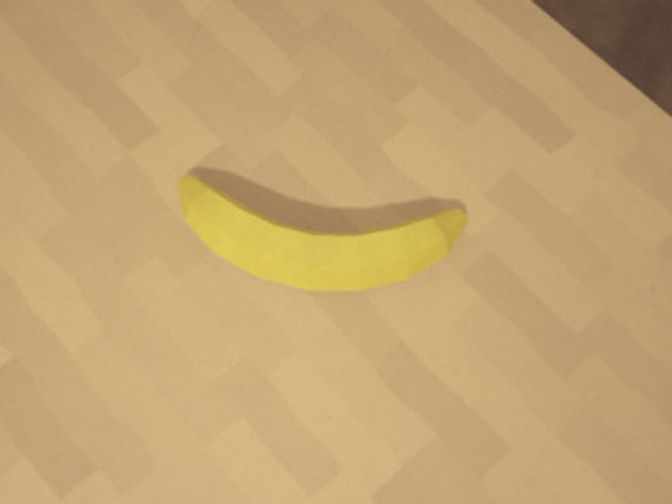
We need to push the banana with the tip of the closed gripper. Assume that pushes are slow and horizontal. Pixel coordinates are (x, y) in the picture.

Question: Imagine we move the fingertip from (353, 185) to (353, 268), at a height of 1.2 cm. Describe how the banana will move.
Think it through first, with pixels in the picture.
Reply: In the picture, it goes mostly down.
The center of mass is at (314, 243).
The push's line passes right of the center of mass.
Pushing down, right of the center of mass, turns it clockwise.
Answer: It slides, and turns clockwise by about 20° (seen from above).
